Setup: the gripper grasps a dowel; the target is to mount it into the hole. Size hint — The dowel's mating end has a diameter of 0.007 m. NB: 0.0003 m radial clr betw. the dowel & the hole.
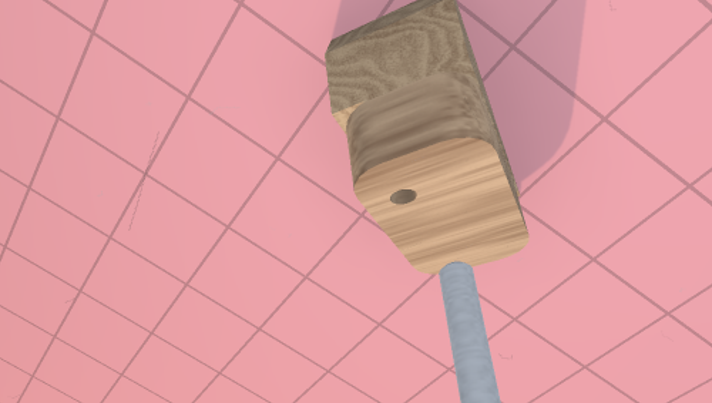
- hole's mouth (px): [403, 196]
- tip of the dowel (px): [455, 267]
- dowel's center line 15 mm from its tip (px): [466, 330]
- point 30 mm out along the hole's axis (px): [420, 293]
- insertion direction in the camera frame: [-0.05, -0.88, 0.47]
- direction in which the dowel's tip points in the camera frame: [0.01, -0.82, 0.57]
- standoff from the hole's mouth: 37.2 mm
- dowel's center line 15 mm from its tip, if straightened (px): [468, 334]
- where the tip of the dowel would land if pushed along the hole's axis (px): [426, 130]
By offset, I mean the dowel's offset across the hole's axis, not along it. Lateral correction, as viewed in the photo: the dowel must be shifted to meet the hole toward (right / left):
Left
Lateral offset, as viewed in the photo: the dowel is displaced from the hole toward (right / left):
Right
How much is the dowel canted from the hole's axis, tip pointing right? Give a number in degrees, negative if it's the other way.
1.2
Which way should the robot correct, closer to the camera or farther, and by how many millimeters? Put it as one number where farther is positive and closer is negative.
+26.3 mm
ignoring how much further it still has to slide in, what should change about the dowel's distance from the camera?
make it farther
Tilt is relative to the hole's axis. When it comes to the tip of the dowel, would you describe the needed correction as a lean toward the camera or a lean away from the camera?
Toward
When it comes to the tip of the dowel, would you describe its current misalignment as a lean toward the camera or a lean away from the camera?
Away
